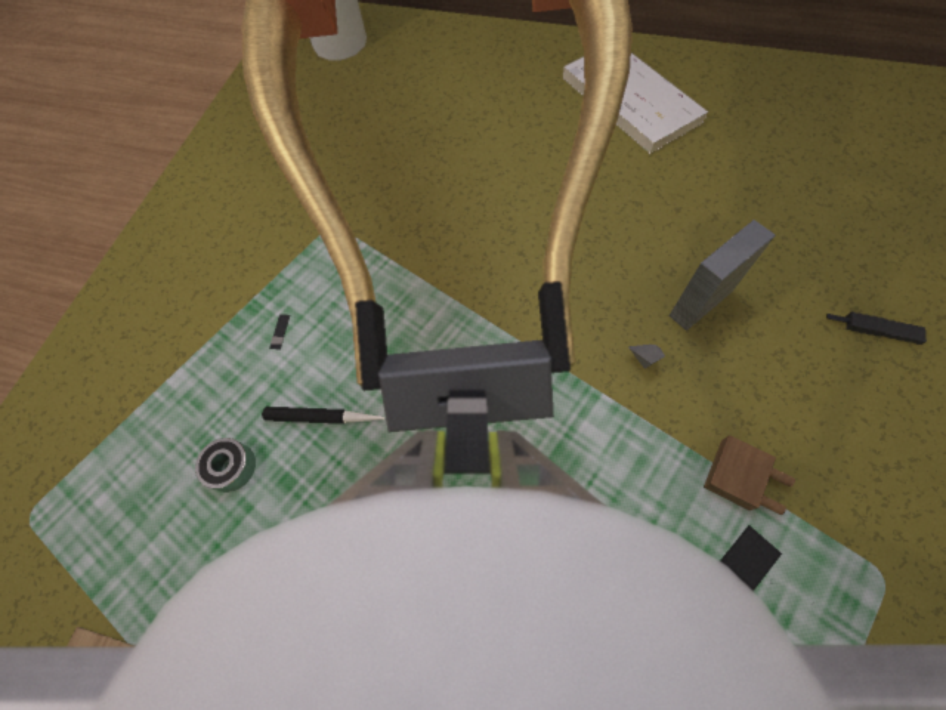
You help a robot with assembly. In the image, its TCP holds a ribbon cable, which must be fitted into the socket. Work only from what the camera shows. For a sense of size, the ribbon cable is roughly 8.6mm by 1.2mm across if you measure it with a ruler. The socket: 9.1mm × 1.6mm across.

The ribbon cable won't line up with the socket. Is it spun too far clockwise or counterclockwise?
It's spun 6° too far clockwise.
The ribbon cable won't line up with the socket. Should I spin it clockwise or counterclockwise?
Spin it 6° counterclockwise.
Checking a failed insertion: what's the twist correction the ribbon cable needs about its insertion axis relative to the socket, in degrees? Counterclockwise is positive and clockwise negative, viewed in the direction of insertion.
6°
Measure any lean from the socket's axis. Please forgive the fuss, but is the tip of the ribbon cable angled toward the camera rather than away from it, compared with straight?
Yes
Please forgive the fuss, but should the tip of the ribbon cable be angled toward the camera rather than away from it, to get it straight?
No
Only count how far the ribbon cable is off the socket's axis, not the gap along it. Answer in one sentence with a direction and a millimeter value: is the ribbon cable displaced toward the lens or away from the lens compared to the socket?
It is displaced 2.3 mm toward the lens.
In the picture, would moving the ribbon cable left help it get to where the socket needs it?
Yes
